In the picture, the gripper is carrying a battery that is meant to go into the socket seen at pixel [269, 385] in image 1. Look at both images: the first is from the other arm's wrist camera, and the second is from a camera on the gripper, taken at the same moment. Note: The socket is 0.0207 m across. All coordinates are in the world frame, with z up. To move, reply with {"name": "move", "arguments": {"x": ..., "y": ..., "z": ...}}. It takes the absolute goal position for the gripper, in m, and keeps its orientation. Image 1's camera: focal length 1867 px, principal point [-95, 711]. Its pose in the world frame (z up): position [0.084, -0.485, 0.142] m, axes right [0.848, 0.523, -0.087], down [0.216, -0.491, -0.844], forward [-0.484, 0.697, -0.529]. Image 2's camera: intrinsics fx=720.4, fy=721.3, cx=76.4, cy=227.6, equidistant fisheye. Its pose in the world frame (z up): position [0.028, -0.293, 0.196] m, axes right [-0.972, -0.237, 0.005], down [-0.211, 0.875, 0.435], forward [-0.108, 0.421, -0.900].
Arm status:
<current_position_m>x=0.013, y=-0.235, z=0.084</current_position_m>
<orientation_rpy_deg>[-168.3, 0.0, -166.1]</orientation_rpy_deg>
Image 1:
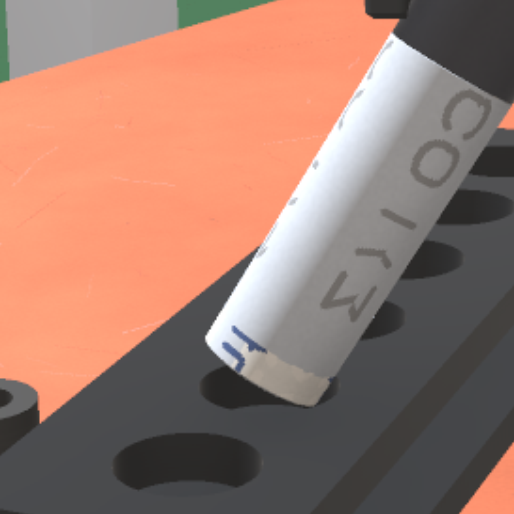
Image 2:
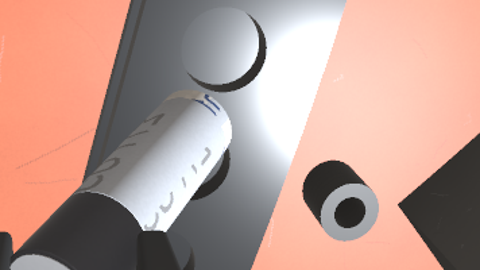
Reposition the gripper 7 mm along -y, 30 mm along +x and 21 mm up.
{"name": "move", "arguments": {"x": 0.043, "y": -0.242, "z": 0.105}}
